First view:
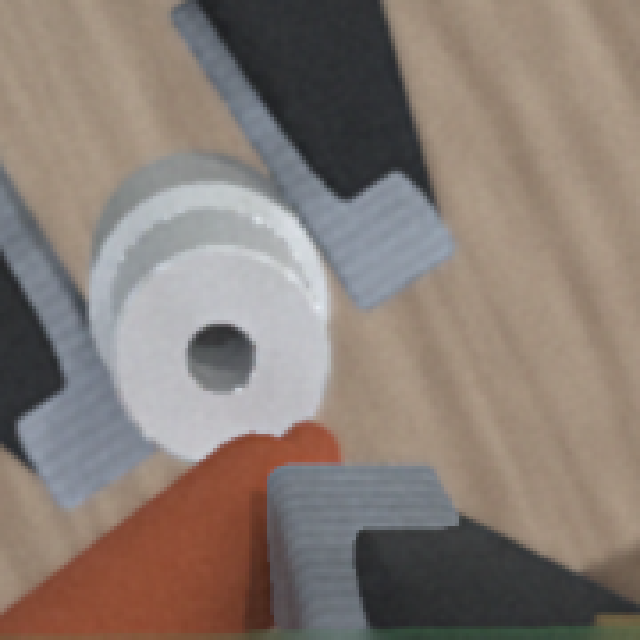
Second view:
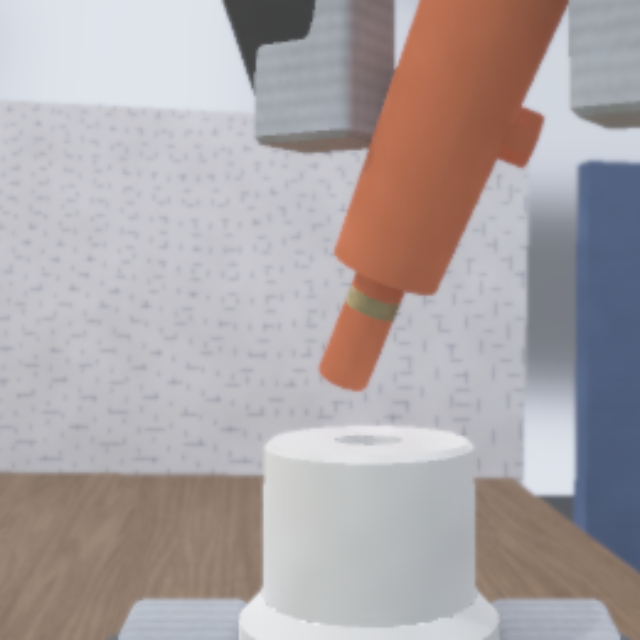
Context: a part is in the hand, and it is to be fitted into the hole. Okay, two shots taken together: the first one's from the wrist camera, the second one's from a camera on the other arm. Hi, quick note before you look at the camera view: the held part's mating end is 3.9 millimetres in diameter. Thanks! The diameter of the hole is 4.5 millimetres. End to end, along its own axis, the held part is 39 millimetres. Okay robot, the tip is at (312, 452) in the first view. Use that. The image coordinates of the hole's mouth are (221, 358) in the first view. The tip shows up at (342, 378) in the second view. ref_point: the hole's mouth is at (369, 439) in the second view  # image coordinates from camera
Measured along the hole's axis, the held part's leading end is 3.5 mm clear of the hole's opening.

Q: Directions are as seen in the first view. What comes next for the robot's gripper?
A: Swing the part's tail end 25 deg to the right and 9 deg further from the camera, pivoting on its tip. Shift the part 3.9 mm to the left and 5.9 mm nearer to the camera. Then push it straight in.
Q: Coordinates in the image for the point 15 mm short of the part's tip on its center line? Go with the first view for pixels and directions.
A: (222, 548)
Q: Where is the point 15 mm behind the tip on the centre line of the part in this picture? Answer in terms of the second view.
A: (415, 195)
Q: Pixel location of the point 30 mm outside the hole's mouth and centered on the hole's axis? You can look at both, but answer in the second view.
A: (369, 10)
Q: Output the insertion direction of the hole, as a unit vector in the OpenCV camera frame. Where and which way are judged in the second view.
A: [0.00, 0.99, -0.12]
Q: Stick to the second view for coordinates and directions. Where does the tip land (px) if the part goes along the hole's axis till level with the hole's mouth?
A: (342, 425)
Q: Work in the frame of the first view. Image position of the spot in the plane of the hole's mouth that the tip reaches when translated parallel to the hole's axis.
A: (305, 430)
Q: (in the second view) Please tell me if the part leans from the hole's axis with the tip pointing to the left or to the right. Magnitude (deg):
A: 21 deg left
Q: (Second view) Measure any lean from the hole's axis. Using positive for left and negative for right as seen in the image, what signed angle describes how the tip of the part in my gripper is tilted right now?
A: 21°
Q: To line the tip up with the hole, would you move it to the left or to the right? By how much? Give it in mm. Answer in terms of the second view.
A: 1.9 mm right
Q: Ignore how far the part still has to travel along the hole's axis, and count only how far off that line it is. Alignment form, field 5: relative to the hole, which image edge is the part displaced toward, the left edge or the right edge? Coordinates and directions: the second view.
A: Left edge
